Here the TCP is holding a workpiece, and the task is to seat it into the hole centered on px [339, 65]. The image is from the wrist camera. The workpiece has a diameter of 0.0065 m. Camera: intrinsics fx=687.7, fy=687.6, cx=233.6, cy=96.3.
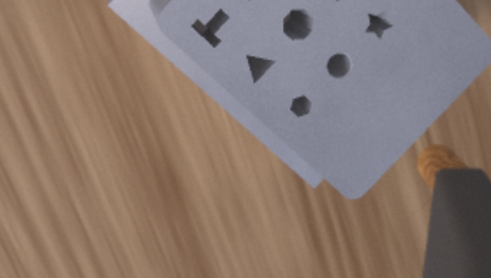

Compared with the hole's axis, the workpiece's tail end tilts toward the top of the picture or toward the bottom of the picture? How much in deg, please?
Unclear from this view: somewhere between 15.0° up and 31.0° down. I'd look again from closer, or from another side.

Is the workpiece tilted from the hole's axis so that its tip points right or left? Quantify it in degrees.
Hard to tell from this view: probably between 26.0° left and 20.0° right. I'd look again from closer, or from another side.
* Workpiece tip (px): (436,162)
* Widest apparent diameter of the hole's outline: 24 px
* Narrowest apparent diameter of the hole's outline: 22 px
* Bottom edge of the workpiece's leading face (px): (435,180)
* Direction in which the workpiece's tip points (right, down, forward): [0.00, -0.24, 0.97]
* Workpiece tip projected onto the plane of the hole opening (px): (305,65)
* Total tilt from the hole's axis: 10.2°
